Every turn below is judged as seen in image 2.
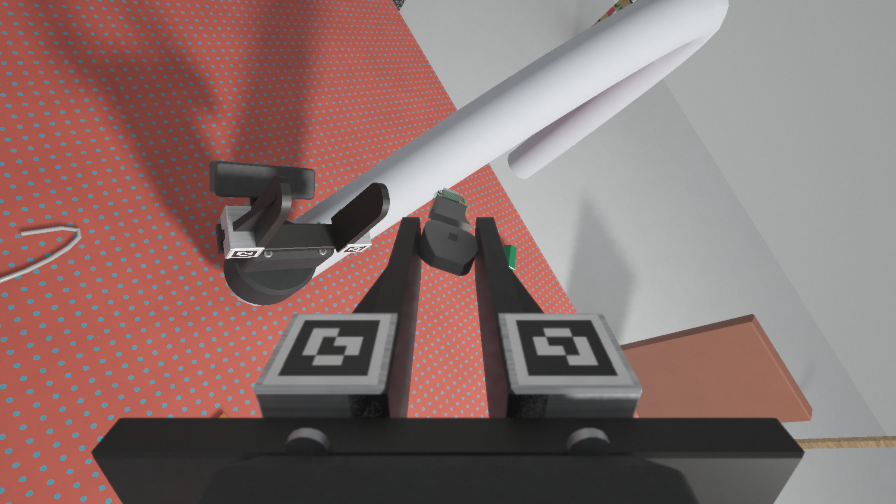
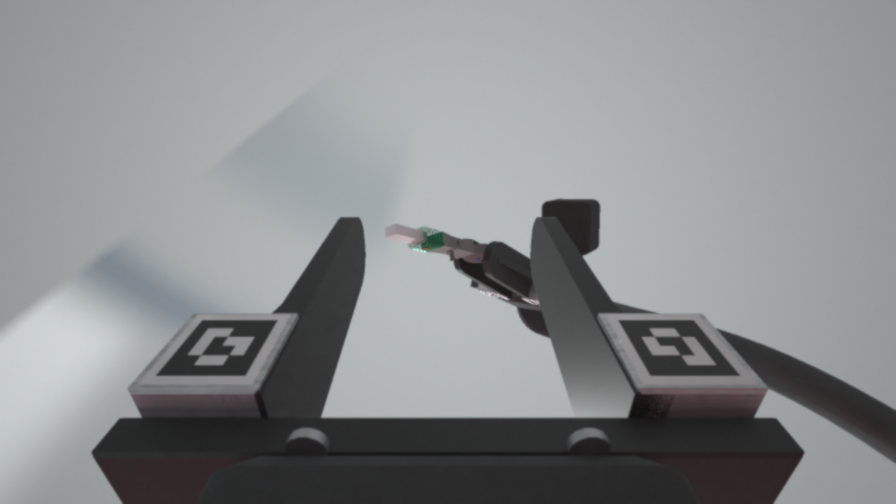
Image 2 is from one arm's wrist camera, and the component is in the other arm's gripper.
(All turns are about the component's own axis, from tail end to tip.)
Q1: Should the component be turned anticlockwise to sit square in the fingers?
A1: No
